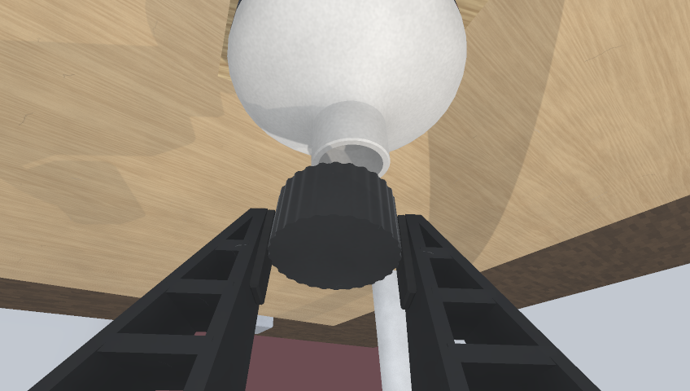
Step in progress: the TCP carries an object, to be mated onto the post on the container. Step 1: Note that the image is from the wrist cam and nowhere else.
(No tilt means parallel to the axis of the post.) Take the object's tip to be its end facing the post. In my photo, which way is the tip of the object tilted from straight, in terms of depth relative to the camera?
Away from the camera

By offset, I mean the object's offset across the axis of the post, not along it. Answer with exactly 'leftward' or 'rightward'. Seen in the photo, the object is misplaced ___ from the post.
leftward

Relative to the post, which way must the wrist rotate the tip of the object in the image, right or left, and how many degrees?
Left, 2 degrees

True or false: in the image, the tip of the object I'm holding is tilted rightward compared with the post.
True

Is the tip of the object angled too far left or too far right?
Too far right
